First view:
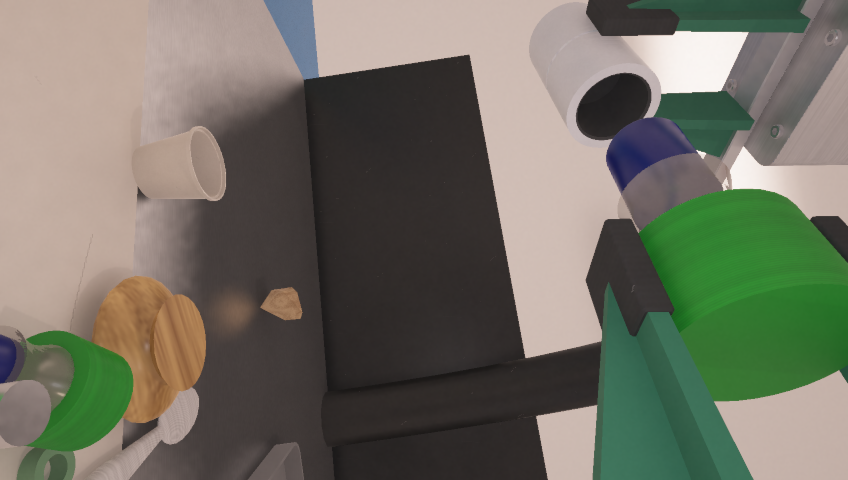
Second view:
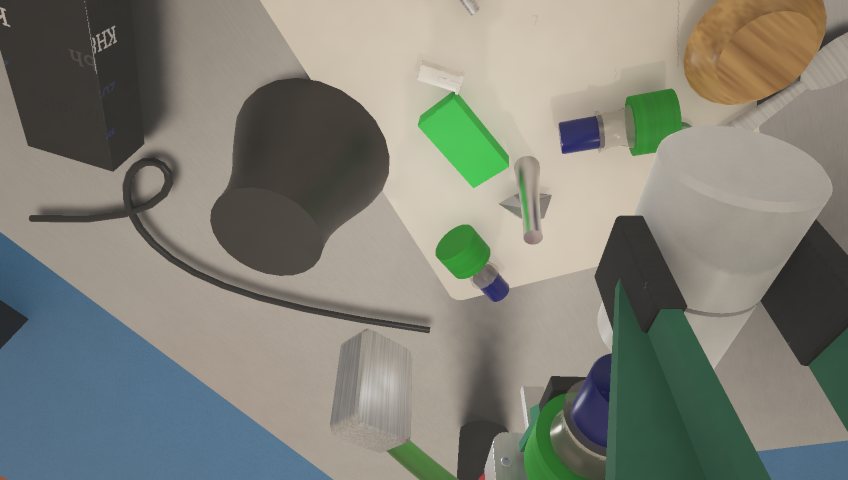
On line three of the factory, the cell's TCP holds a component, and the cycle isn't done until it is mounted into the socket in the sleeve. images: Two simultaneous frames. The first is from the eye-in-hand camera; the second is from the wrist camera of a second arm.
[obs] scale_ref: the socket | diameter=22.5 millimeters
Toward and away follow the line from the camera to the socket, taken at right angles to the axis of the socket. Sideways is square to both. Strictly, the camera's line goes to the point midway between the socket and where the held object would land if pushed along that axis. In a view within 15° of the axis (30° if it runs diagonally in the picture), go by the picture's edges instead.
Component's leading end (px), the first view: [642, 148]
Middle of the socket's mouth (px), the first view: [613, 108]
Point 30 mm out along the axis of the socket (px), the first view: [652, 163]
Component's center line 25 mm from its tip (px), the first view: [676, 204]
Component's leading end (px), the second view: [627, 381]
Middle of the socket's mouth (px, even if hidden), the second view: [656, 332]
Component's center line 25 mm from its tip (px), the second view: [602, 418]
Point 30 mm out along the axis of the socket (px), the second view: [625, 394]
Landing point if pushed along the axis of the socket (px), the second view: [652, 331]
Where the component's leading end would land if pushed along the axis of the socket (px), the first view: [612, 105]

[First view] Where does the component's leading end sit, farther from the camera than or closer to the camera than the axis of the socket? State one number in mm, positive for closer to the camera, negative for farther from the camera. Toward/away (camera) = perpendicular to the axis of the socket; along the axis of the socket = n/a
1

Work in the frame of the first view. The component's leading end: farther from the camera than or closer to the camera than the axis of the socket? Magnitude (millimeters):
1 mm closer

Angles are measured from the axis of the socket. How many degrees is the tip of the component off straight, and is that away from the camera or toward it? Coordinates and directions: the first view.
4.3°, away from the camera

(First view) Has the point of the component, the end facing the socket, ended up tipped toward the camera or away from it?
Away from it

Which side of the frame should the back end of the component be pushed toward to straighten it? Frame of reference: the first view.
Right

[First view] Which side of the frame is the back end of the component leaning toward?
Left
